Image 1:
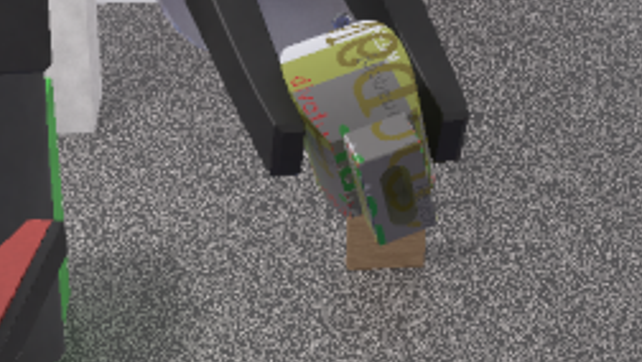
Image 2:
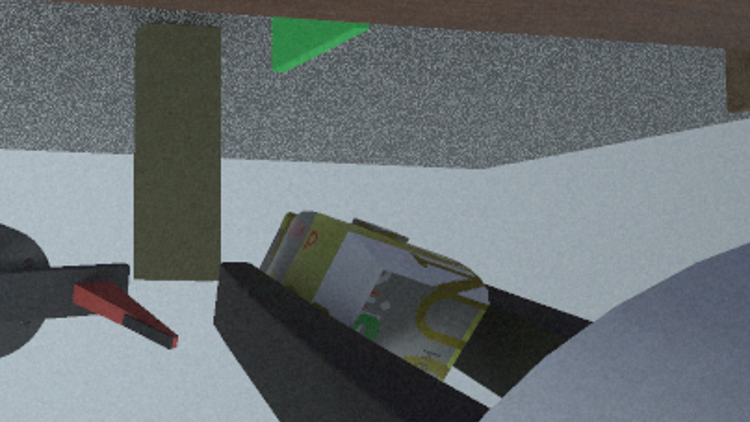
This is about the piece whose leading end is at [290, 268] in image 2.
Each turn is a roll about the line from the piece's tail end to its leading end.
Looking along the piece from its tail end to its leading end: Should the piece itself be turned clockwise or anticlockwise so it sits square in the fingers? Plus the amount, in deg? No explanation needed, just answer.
18.1° anticlockwise
